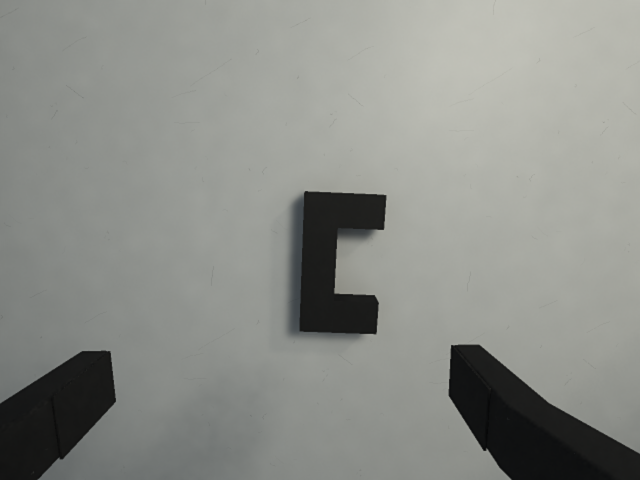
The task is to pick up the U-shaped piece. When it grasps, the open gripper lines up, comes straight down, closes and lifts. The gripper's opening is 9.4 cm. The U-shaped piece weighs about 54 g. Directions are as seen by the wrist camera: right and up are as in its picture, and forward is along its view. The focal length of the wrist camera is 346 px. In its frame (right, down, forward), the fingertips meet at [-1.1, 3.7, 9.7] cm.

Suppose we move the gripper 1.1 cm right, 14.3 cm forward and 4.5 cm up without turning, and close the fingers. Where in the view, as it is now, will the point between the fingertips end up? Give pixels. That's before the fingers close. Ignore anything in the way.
[320, 229]

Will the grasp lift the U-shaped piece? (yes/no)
yes
